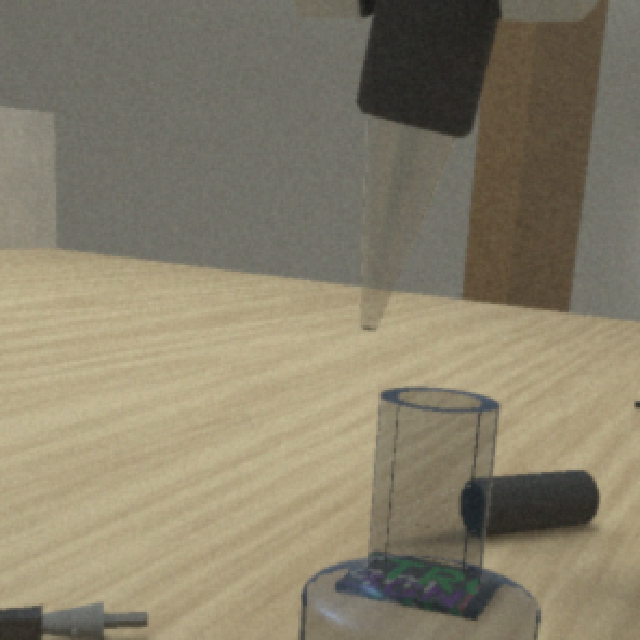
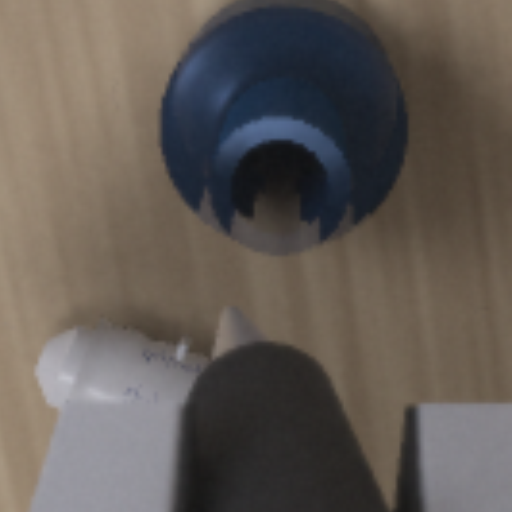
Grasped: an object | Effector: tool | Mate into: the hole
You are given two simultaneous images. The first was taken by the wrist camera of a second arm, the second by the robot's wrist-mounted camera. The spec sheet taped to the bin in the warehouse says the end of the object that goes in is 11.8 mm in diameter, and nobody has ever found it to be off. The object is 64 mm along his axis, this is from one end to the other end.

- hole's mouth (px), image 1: [439, 399]
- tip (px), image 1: [367, 328]
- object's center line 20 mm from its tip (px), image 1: [400, 180]
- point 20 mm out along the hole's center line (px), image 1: [452, 262]
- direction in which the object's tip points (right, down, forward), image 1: [-0.23, 0.90, 0.36]
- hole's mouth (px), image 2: [279, 187]
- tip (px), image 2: [231, 314]
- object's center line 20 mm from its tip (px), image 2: [251, 381]
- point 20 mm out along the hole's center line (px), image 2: [275, 235]
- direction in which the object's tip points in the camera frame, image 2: [-0.19, -0.23, 0.95]
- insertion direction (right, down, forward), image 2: [-0.03, -0.24, 0.97]
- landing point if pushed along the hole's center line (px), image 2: [236, 284]
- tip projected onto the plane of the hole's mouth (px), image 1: [362, 404]
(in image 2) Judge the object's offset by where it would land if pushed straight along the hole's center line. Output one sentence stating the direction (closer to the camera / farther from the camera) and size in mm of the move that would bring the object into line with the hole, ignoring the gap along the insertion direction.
Move it 13.5 mm closer to the camera.
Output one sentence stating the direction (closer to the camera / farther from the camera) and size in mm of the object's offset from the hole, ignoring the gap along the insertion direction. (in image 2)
The object is 13.5 mm farther from the camera.
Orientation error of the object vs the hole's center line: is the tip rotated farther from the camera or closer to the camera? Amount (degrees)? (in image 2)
1.7 degrees farther
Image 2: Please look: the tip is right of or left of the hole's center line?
left
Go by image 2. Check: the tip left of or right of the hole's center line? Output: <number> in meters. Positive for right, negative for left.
-0.0039
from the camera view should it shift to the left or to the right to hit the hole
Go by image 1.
to the right
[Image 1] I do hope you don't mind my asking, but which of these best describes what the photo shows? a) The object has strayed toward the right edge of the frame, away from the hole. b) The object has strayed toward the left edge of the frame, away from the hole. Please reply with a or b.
b
